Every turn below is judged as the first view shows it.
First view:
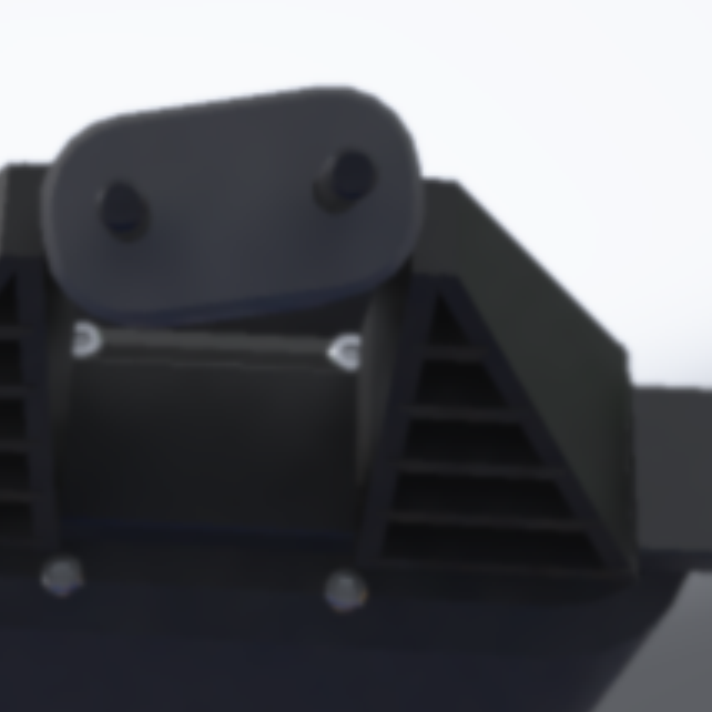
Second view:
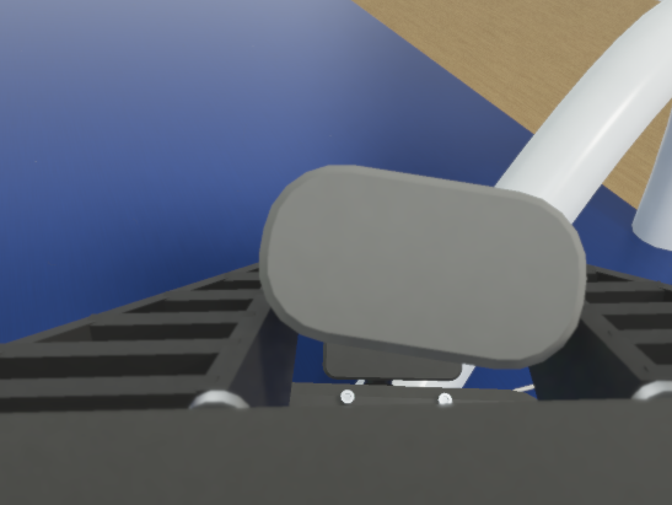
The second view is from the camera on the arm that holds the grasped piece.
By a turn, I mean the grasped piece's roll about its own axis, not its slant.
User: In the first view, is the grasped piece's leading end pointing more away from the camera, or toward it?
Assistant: Toward
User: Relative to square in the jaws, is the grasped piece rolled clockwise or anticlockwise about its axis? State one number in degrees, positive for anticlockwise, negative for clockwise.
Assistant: 10
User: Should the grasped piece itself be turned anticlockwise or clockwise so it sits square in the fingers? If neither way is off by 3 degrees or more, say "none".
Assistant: Clockwise
